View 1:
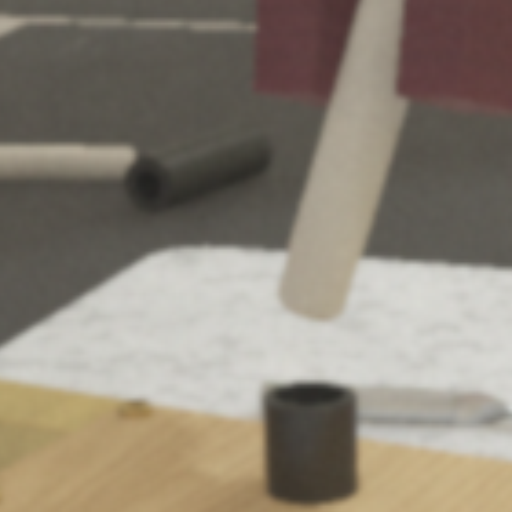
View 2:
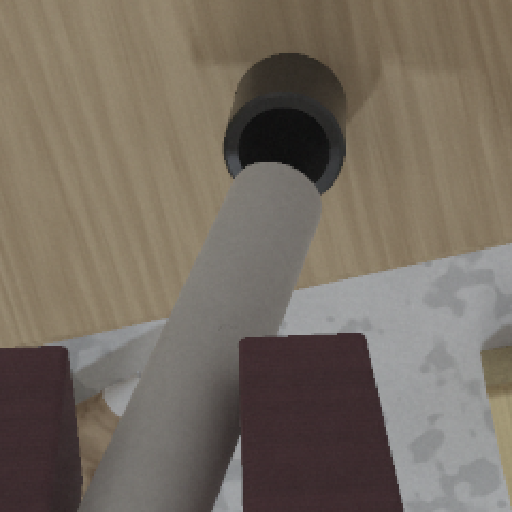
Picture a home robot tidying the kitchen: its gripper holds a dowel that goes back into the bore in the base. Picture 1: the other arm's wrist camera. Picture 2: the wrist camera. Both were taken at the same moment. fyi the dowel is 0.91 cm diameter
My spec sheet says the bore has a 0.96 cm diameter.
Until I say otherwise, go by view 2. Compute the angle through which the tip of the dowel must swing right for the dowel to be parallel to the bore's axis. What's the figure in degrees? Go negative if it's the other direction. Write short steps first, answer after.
Tip at (279, 193)
30 mm back along its center line: (183, 421)
If it were straight, that would be at (257, 350)
The difference has a component of 64.9 px left
At about 12.99 px/mm, that's 64.9 / 12.99 = 5.0 mm
Its back end leans asin(5.0 / 30) = 10° that way, so its tip points right
So: -10

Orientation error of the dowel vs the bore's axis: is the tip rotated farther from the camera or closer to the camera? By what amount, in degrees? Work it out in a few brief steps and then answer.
Tip at (279, 193)
30 mm back along its center line: (183, 421)
If it were straight, that would be at (257, 350)
The difference has a component of 90.1 px farther from the camera
At about 11.69 px/mm, that's 90.1 / 11.69 = 7.7 mm
Its back end leans asin(7.7 / 30) = 15° that way, so its tip points closer to the camera
So: Closer, 15°
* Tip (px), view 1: (306, 312)
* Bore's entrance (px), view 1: (309, 393)
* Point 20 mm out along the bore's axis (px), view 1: (305, 245)
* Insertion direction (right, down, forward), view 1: [-0.01, 0.91, 0.42]
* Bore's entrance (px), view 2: (283, 151)
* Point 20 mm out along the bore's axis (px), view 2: (272, 233)
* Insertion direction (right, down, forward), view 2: [0.04, -0.23, 0.97]
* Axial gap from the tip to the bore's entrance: 11.0 mm
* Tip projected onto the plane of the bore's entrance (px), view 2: (285, 151)
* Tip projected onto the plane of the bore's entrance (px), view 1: (309, 393)

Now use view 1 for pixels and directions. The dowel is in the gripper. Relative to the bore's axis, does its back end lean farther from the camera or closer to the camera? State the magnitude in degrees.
Farther, 2°

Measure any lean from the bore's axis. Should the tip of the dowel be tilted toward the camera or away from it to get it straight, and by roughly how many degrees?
Away from the camera, 2°

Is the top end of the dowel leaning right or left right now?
Right
